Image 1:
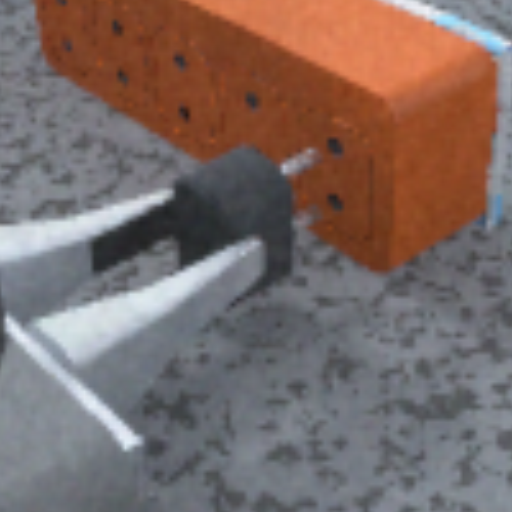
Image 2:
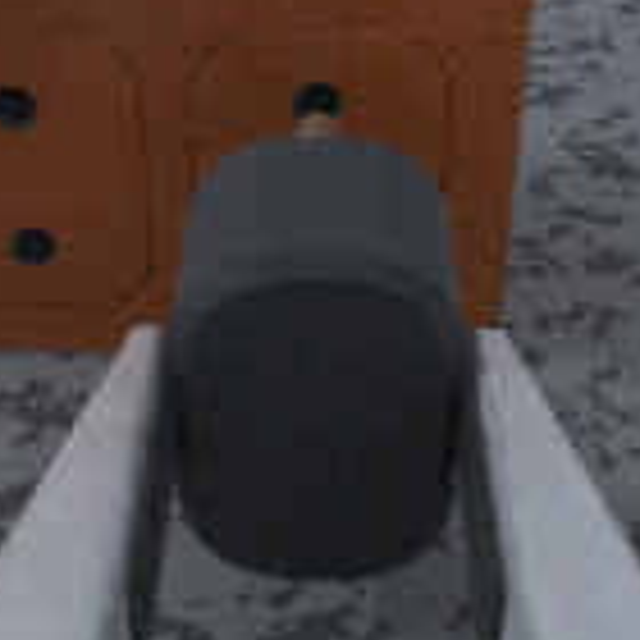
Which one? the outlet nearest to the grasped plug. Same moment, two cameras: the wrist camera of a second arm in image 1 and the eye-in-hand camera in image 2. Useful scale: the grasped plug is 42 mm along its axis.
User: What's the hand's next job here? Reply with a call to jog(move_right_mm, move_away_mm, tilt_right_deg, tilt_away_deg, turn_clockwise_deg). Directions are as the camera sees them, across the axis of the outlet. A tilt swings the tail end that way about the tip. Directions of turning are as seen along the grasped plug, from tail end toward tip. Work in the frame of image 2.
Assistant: jog(0.0, 0.4, 0, 0, 0)
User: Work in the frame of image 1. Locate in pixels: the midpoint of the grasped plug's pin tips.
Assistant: (318, 183)
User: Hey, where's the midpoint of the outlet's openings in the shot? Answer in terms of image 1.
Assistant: (335, 175)
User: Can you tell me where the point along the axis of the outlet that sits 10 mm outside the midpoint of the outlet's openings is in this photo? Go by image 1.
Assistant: (309, 189)
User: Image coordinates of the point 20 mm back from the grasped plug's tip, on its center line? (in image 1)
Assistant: (264, 211)
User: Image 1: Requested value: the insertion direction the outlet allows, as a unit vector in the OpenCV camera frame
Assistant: [0.78, -0.43, 0.45]
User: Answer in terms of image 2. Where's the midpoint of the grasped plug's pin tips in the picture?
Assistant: (317, 203)
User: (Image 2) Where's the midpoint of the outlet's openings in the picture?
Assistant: (317, 179)
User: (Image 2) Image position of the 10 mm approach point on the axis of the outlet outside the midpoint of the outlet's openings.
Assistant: (317, 222)
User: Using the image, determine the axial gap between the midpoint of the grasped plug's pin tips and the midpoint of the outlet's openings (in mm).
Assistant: 6.4
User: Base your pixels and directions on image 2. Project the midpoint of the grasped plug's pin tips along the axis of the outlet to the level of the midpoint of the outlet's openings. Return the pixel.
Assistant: (317, 176)
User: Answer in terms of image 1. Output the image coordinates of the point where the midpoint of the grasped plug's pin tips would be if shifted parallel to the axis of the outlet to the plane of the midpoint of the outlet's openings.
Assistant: (335, 174)
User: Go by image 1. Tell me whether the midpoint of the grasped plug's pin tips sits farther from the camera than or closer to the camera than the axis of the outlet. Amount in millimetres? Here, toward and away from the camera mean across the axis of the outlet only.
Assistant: 0.2 mm closer
